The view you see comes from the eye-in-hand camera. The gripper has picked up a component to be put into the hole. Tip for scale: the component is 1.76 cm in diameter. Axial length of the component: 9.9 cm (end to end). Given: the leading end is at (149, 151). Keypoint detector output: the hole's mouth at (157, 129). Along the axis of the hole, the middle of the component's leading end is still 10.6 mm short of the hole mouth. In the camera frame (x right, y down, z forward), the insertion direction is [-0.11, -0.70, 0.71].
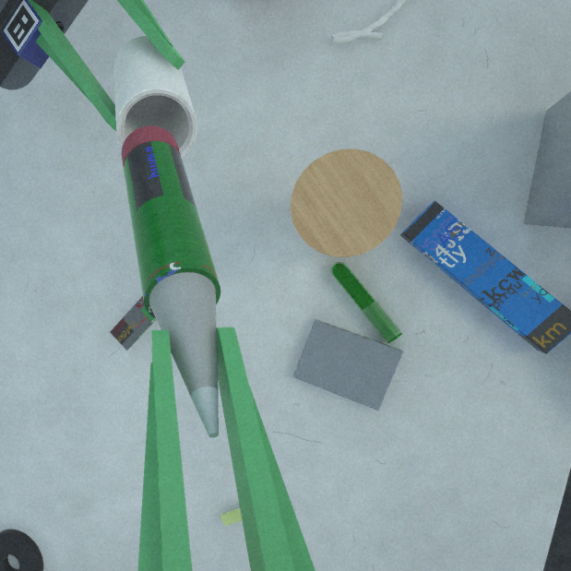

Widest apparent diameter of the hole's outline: 65 px
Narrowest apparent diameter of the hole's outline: 63 px
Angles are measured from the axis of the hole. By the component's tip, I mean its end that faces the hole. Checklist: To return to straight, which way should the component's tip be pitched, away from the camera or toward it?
The tip should be pitched 3° away from the camera.
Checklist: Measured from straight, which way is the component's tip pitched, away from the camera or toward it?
The tip is pitched 3° toward the camera.
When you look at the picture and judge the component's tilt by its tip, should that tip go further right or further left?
The tip should go further right.
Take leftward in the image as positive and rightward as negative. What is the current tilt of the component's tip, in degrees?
2°
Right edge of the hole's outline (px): (189, 124)
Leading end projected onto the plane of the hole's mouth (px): (147, 135)
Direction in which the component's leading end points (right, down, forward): [-0.16, -0.73, 0.66]
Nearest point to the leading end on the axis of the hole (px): (159, 145)
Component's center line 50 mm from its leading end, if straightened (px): (163, 249)
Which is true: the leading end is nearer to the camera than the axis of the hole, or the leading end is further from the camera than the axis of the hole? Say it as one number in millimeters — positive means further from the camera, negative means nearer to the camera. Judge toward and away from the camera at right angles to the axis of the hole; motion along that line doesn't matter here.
1.5
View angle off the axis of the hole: 25°
